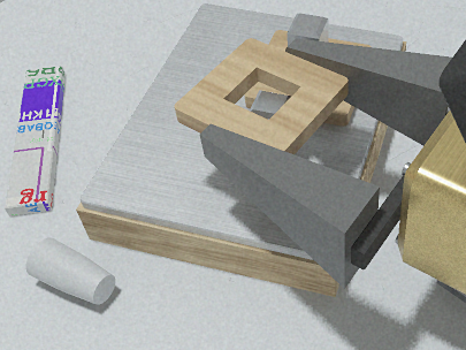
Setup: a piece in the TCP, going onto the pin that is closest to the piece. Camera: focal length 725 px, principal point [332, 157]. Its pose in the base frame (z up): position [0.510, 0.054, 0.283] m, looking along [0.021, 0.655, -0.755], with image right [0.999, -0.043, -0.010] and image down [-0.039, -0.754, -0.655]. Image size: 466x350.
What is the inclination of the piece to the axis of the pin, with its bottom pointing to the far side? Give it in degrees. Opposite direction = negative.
-1
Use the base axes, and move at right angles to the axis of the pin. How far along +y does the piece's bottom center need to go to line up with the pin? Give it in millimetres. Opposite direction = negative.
3.2
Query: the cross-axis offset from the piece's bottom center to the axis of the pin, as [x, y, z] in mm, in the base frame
[2.6, 3.2, 0.0]
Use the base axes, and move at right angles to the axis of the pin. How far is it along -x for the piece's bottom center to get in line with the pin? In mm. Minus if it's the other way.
-2.6
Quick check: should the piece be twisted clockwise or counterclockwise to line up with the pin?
counterclockwise
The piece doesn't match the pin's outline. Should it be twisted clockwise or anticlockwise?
anticlockwise
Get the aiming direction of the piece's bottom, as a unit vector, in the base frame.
[0.00, -0.01, -1.00]
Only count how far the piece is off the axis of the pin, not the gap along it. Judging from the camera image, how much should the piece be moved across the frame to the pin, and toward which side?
2.9 mm toward the right
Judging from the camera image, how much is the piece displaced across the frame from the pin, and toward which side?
2.9 mm toward the left
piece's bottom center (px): [264, 106]
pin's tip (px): [270, 102]
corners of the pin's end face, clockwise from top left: [261, 90], [287, 95], [279, 114], [252, 109]
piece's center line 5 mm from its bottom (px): [263, 98]
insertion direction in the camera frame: [0.01, 0.66, 0.76]
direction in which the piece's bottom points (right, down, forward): [0.01, 0.67, 0.75]
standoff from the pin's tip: 0.7 mm
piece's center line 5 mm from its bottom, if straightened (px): [263, 98]
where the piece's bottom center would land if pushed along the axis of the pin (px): [264, 107]
